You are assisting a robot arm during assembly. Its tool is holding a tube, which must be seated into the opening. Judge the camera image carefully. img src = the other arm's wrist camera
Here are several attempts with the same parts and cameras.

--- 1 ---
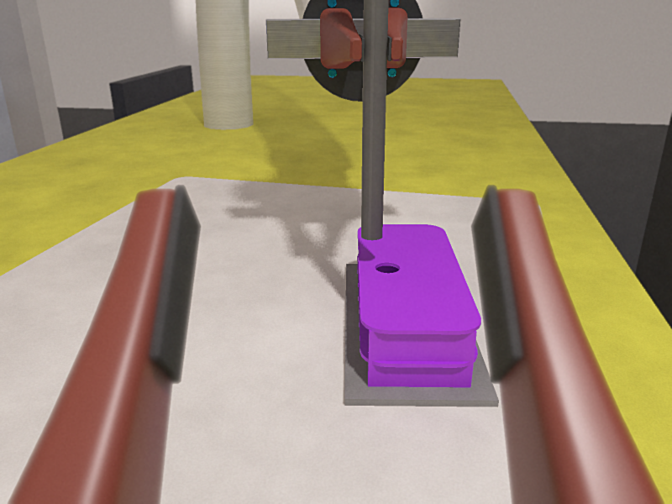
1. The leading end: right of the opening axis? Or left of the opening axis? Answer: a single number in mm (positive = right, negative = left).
-8

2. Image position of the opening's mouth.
(387, 267)

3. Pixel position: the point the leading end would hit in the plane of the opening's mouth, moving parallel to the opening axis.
(371, 263)

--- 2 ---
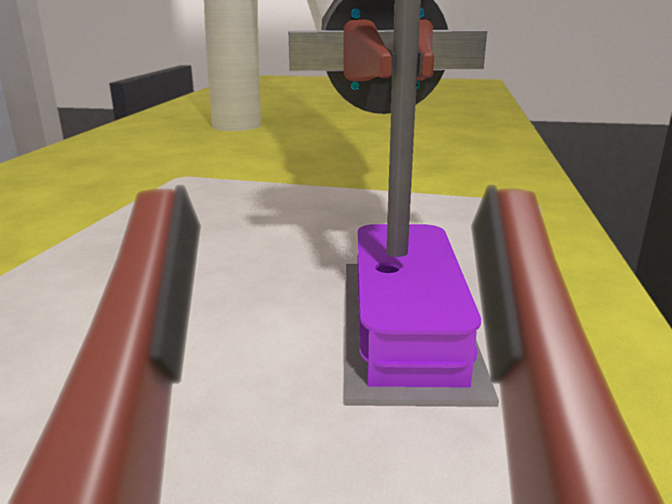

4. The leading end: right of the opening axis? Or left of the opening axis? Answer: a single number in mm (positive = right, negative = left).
4

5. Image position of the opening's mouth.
(387, 267)

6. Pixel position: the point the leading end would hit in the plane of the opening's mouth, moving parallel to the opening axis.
(396, 269)

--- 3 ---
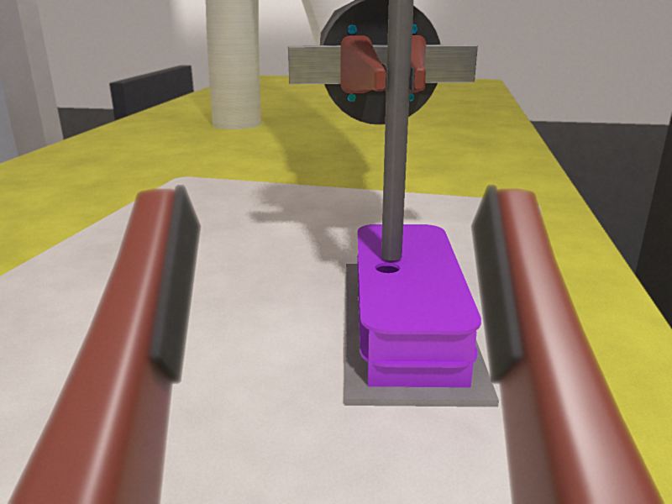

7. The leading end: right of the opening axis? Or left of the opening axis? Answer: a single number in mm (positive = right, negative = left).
2

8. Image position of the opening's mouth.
(387, 267)

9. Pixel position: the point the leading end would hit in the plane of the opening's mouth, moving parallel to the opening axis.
(391, 259)

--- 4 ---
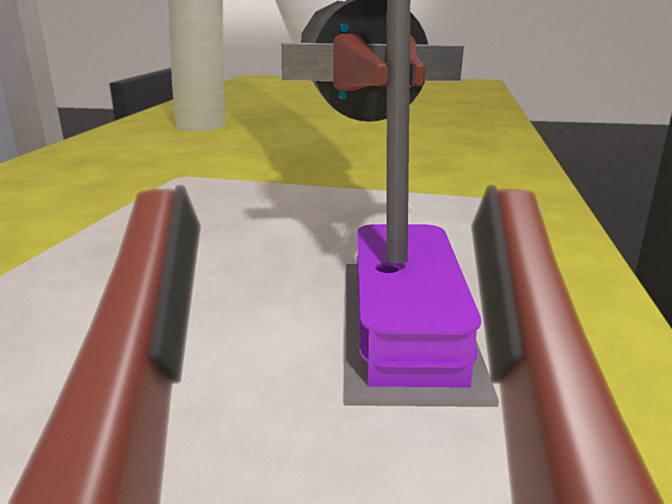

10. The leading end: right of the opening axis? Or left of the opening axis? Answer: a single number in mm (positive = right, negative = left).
5

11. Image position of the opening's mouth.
(387, 267)

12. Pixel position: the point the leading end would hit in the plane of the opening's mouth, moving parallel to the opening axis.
(396, 267)
